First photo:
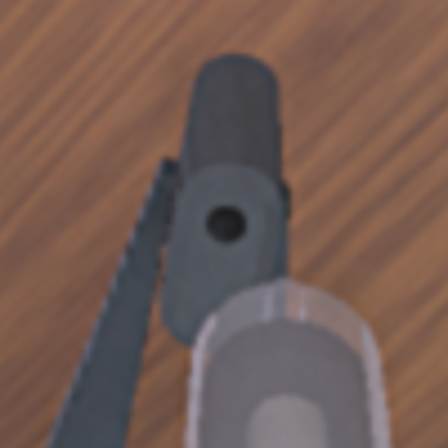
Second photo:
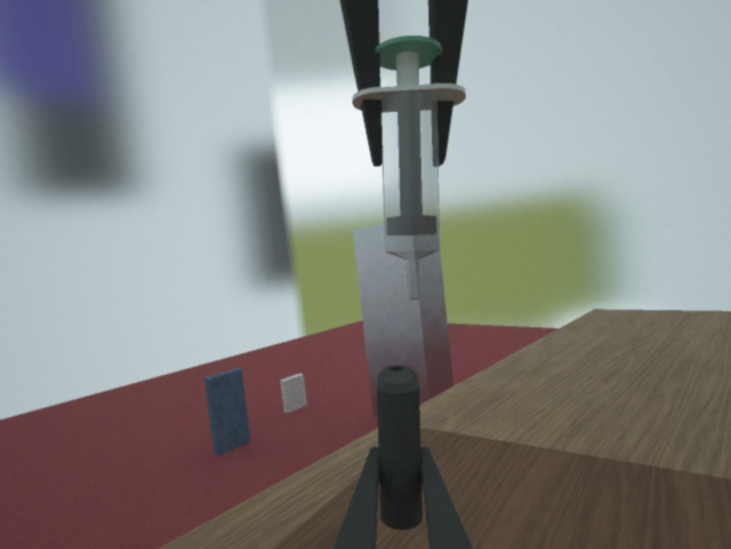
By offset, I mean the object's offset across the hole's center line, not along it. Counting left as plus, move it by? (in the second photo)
6.5 mm
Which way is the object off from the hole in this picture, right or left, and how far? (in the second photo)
Right, 6.5 mm
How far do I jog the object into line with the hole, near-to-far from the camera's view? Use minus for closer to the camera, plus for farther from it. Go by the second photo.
-4.1 mm
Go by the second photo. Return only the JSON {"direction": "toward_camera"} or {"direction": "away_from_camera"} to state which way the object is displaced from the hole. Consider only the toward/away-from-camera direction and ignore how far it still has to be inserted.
{"direction": "away_from_camera"}
